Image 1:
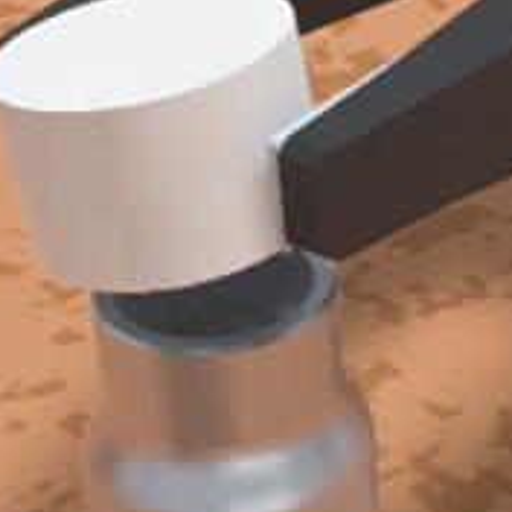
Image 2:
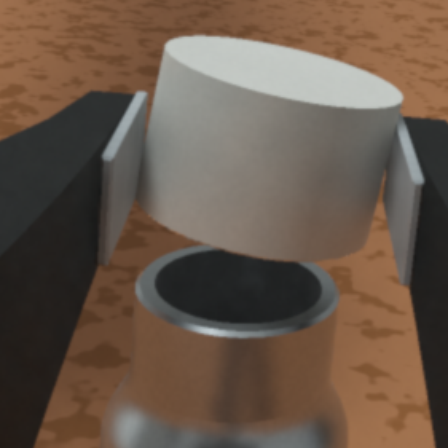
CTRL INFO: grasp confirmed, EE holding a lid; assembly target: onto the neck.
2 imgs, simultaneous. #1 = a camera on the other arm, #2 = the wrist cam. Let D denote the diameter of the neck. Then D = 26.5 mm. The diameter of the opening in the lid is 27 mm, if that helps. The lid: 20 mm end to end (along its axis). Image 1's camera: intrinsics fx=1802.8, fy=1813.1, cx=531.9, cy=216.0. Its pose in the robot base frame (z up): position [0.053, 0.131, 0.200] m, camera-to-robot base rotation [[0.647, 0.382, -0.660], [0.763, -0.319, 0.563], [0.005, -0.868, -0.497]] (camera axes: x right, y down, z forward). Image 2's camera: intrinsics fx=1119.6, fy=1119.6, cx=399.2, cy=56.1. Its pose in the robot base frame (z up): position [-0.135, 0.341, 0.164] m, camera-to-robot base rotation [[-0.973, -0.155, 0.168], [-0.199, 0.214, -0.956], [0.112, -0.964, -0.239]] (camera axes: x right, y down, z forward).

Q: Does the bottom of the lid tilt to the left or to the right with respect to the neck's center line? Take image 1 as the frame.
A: right

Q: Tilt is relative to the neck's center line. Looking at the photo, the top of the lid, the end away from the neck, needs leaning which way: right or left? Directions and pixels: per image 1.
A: right

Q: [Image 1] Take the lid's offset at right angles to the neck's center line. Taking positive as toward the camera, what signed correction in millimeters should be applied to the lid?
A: -1.0 mm

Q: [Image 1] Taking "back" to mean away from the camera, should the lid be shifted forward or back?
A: back

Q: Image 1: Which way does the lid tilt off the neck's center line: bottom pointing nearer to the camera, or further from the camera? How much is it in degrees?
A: nearer, 3°

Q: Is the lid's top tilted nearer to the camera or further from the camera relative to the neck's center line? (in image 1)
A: further
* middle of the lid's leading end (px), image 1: [184, 216]
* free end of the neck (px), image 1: [214, 282]
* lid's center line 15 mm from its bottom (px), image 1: [150, 85]
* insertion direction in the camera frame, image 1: [0.00, 0.87, 0.50]
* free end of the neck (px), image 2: [239, 283]
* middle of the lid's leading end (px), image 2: [252, 213]
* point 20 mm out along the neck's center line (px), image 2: [251, 138]
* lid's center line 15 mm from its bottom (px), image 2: [277, 104]
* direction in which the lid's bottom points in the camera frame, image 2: [-0.24, 0.96, 0.17]
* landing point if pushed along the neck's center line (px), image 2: [247, 276]
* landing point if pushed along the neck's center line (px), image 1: [192, 289]

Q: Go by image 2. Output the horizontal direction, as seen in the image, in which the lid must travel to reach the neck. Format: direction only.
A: left

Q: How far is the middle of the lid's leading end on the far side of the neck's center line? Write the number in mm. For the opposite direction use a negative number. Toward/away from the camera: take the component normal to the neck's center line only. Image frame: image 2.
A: 2.4

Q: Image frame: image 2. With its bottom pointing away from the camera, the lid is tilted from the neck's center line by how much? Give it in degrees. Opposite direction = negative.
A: -3

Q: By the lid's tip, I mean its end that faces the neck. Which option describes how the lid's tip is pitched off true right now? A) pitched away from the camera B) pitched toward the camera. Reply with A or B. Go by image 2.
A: B
